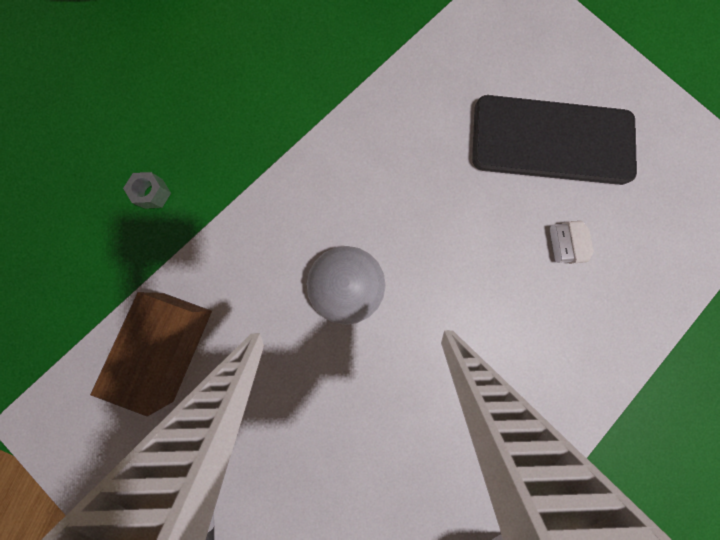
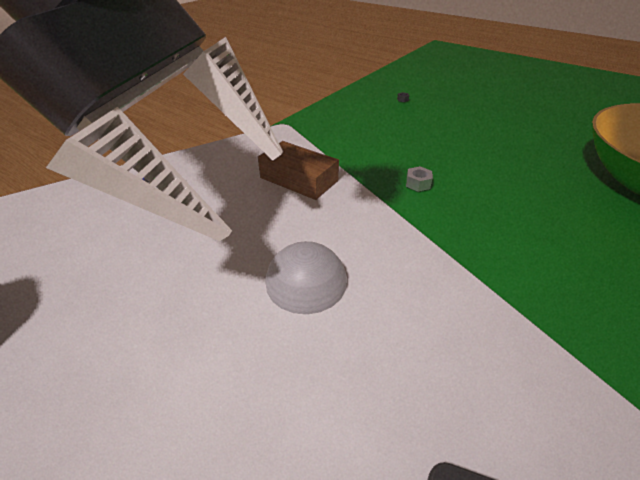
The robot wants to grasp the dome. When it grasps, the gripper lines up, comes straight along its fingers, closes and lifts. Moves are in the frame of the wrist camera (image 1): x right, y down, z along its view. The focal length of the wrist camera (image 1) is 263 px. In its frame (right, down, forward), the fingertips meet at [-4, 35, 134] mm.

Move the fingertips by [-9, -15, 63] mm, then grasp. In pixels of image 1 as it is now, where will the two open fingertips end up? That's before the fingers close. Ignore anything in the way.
[281, 297] and [404, 296]

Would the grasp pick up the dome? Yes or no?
No
